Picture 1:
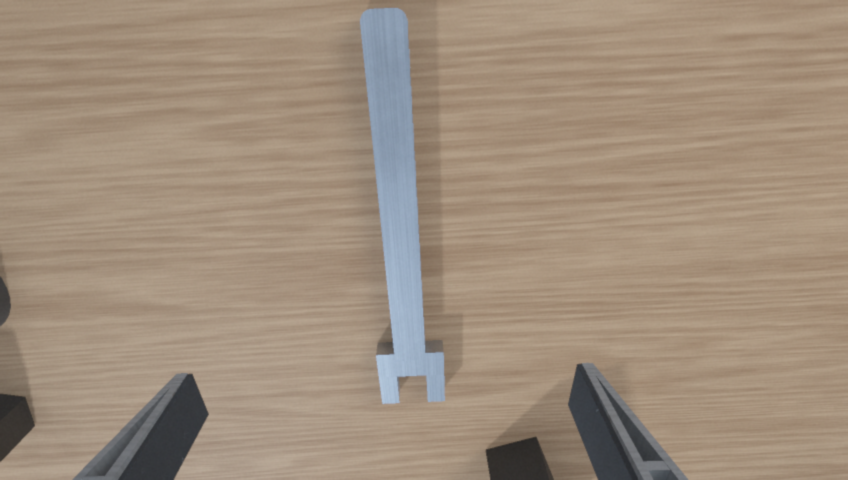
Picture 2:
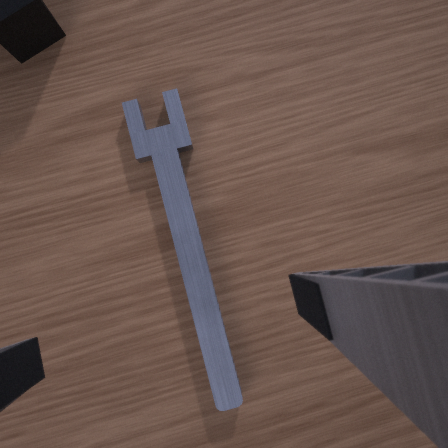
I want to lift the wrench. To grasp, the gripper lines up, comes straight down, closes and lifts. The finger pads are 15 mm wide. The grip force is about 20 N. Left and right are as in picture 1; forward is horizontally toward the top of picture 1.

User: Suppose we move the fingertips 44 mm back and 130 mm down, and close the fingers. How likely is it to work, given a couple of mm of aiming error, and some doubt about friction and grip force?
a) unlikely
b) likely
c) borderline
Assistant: b

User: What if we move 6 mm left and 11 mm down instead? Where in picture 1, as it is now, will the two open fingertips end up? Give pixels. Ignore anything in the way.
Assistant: [197, 364] and [537, 355]

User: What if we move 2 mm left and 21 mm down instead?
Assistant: [226, 339] and [541, 331]
